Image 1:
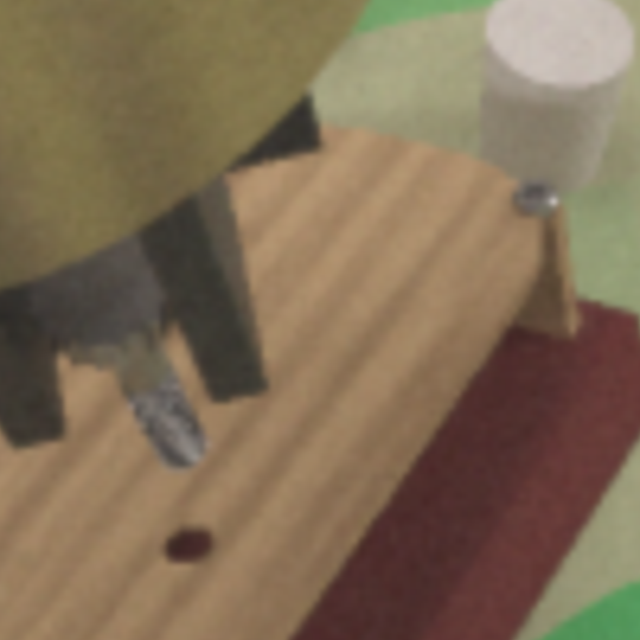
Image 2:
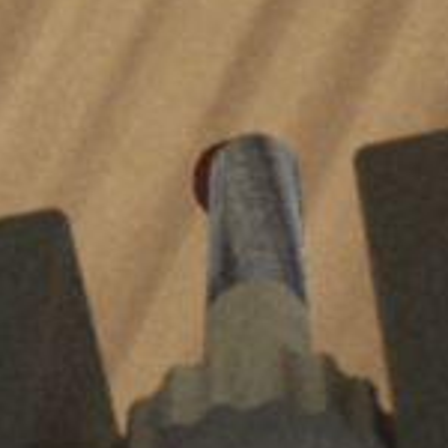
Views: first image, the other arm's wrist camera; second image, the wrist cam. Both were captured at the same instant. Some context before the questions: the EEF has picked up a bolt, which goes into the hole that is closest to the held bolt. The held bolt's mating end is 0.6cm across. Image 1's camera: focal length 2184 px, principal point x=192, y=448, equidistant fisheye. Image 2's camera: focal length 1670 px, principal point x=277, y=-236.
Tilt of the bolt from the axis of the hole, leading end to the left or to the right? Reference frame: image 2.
Left
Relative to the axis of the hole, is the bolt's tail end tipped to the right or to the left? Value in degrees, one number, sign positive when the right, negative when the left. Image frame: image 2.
2
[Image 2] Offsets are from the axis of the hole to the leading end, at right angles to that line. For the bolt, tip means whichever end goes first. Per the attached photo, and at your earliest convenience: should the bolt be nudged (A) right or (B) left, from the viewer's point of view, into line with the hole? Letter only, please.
B
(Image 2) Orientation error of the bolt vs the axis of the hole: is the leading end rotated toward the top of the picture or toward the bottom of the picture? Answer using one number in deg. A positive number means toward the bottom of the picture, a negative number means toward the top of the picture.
-19
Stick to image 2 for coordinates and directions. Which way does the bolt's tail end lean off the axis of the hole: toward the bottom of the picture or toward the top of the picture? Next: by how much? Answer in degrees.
Down, 19°
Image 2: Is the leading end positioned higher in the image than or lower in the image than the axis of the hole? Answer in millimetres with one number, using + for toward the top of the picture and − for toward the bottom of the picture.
2
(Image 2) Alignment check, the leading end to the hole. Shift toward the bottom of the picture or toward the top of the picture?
Down
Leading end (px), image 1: x=181, y=447
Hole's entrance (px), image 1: x=186, y=536
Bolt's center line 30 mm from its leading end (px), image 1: x=120, y=323
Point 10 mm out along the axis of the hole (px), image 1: x=166, y=478
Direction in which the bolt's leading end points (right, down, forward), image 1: [0.19, 0.40, 0.90]
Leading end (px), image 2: x=254, y=172
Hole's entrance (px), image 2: x=232, y=183
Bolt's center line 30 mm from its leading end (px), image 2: x=259, y=430
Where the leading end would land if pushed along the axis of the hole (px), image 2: x=260, y=156
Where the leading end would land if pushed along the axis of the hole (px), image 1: x=205, y=522
